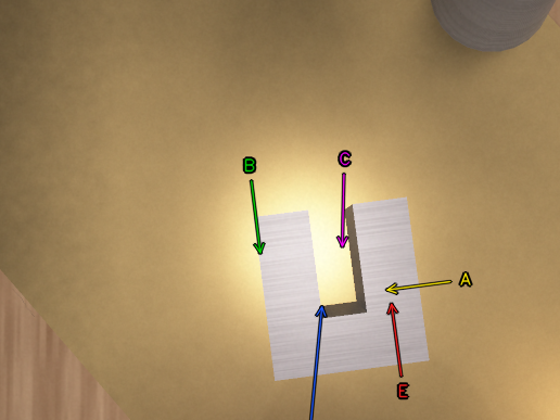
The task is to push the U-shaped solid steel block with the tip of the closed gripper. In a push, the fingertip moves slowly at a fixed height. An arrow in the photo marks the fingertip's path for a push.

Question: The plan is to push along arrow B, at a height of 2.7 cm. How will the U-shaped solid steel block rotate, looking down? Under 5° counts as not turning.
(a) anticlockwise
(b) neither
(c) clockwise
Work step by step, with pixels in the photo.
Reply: The push goes from (251, 180) to (260, 252).
In the photo, it goes mostly down.
The center of mass is at (338, 290).
The push's line passes left of the center of mass.
Pushing down, left of the center of mass, turns it counterclockwise.
Answer: a
